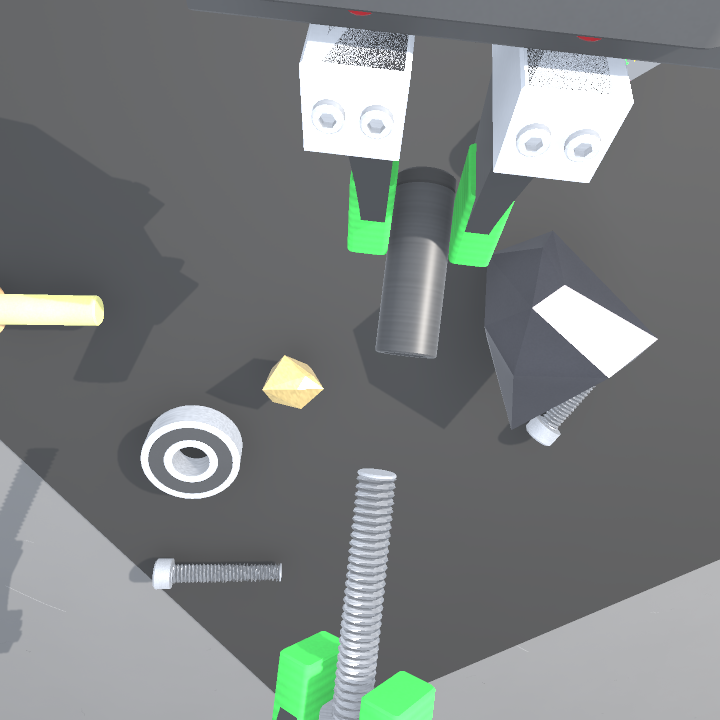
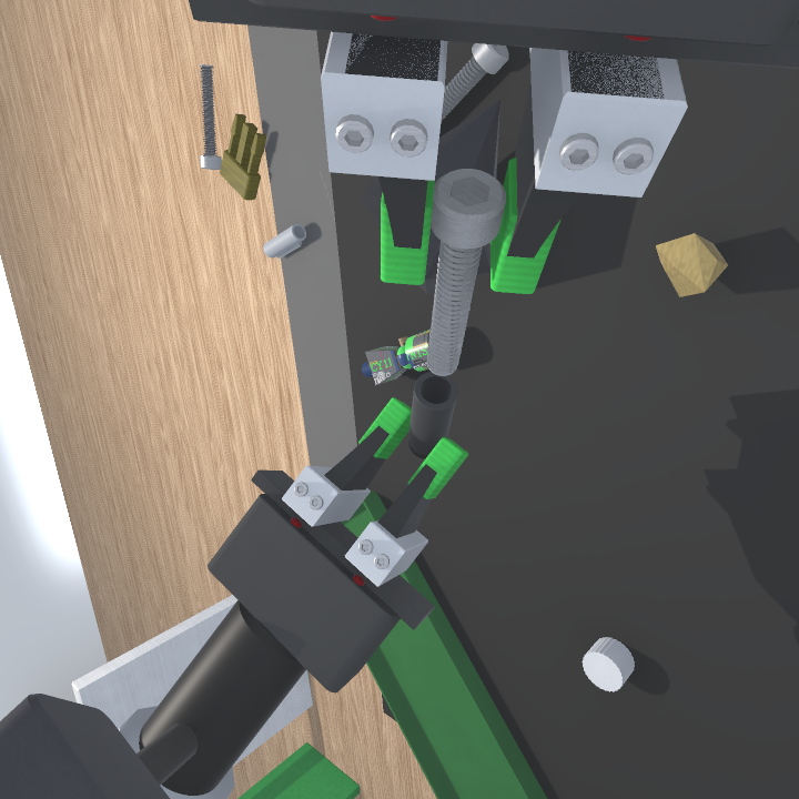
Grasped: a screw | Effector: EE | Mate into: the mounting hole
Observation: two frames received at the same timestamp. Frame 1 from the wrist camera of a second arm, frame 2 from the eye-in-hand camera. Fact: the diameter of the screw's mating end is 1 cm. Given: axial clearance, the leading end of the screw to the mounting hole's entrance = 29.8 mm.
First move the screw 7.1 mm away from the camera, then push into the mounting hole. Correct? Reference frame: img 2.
Yes. It's already straight, so go ahead.
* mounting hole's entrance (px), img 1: (405, 354)
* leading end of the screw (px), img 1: (377, 472)
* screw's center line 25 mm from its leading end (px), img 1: (366, 574)
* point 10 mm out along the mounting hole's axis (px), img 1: (401, 393)
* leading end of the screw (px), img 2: (442, 363)
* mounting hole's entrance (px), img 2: (435, 389)
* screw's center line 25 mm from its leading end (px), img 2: (450, 314)
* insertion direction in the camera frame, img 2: [-0.03, 0.47, 0.88]
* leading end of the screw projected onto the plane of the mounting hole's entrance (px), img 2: (434, 407)
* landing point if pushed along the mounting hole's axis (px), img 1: (391, 352)
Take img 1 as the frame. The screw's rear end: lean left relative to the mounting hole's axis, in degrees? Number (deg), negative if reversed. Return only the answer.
-1
